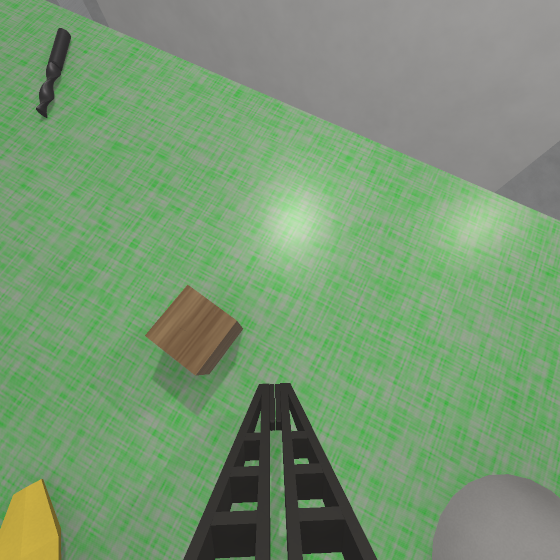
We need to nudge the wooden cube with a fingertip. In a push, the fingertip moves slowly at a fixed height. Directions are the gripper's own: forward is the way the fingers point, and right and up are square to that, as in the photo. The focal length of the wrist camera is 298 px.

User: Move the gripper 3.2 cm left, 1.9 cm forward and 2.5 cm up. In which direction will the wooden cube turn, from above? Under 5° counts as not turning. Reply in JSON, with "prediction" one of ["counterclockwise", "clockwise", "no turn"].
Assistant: {"prediction": "counterclockwise"}
